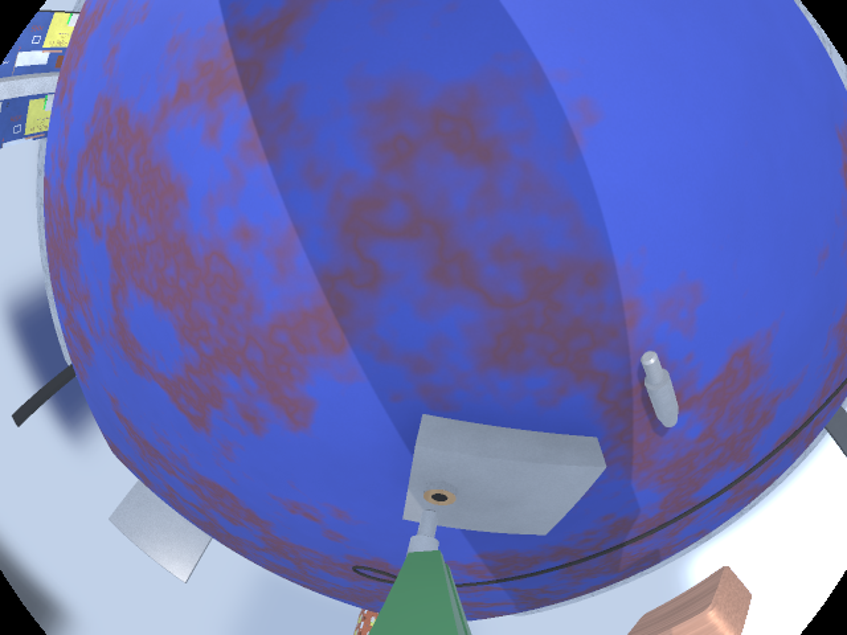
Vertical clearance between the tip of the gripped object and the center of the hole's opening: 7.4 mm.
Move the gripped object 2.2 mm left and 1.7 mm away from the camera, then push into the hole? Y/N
No. That move goes the wrong way. Shift the gripped object 2.2 mm right and 1.7 mm away from the camera. Then guide it straight in.
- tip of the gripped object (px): [430, 512]
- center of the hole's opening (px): [439, 497]
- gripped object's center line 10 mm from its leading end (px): [425, 538]
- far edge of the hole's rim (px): [438, 501]
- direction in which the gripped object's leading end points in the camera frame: [0.17, -0.42, 0.89]
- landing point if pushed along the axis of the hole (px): [433, 494]
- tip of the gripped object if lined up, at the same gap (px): [436, 515]
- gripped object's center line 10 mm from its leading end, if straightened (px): [425, 538]
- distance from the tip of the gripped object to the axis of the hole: 2.8 mm
